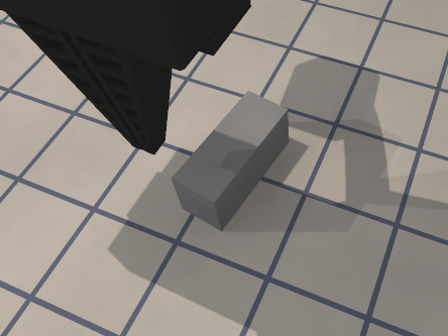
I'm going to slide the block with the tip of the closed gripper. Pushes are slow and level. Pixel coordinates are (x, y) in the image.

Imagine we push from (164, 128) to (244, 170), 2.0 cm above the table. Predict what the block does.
It slides, and turns counterclockwise by about 30° (seen from above).
